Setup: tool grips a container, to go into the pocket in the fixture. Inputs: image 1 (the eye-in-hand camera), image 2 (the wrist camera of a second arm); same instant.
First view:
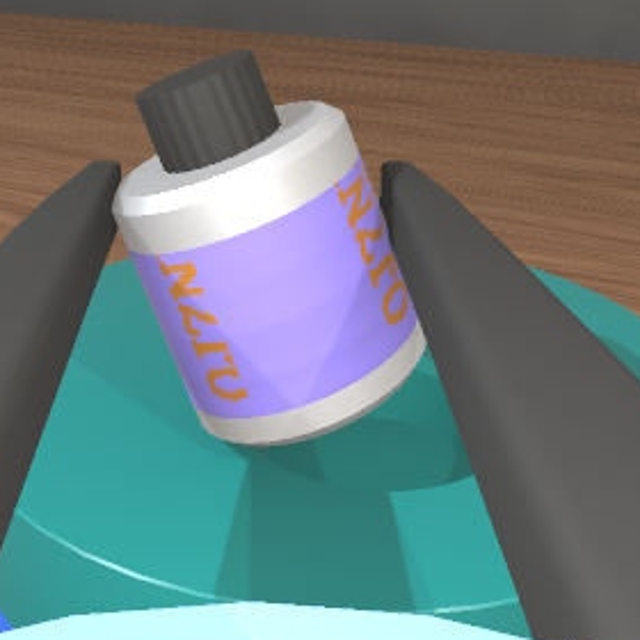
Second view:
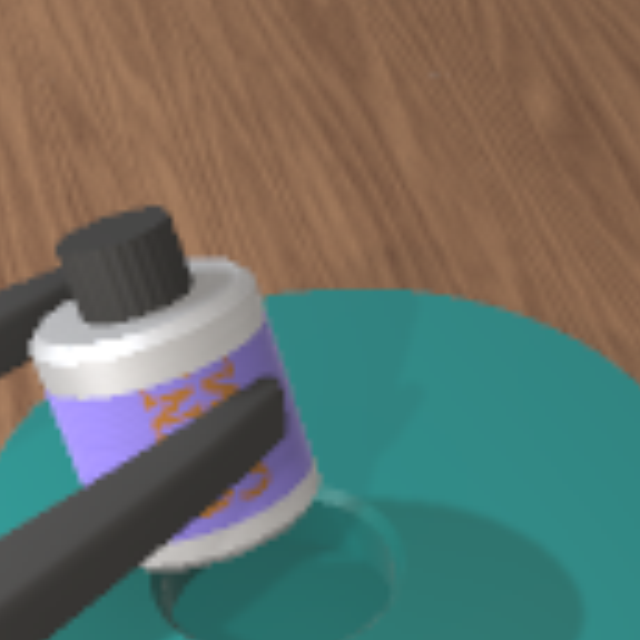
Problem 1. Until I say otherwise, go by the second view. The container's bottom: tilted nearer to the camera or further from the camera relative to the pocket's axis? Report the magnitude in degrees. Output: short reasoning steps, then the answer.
If it were straight, the container would be seen about 49° from end-on
It's seen about 68° from end-on
Its back end leans 68 - 49 = 19° further from the camera, so its bottom points nearer to the camera
Final answer: nearer, 19°
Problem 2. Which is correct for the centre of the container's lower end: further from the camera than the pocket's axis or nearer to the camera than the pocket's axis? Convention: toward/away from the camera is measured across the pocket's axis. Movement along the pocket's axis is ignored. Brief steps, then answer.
The second view: bottom at (216, 520), pocket at (277, 567)
The first view: bottom at (316, 378), pocket at (371, 410)
Let g be the gap along the axis, d the offset away from the second view's camera, and s the offset to the right in the second view
s ≈ -9.3 mm
In the second view it looks 9.1 mm out along the axis: 0.73 g + 0.68 d + 0.01 s = 9.1
In the first view it looks -8.7 mm across the axis (right is positive): -0.88 d + 0.48 s = -8.7
Solving: g = 8.1 mm, d = 4.8 mm
Final answer: further
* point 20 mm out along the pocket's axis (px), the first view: (373, 294)
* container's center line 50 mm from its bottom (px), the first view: (198, 87)
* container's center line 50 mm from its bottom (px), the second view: (116, 243)
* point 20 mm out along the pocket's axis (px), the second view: (267, 478)
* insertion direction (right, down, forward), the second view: [0.02, 0.66, 0.75]
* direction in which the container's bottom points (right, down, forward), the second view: [0.26, 0.82, 0.51]
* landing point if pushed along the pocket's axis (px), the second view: (222, 555)
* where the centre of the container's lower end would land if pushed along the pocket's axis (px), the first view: (315, 425)
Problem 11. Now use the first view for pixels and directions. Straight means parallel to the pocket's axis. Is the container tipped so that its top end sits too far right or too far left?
left
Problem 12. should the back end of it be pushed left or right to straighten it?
right
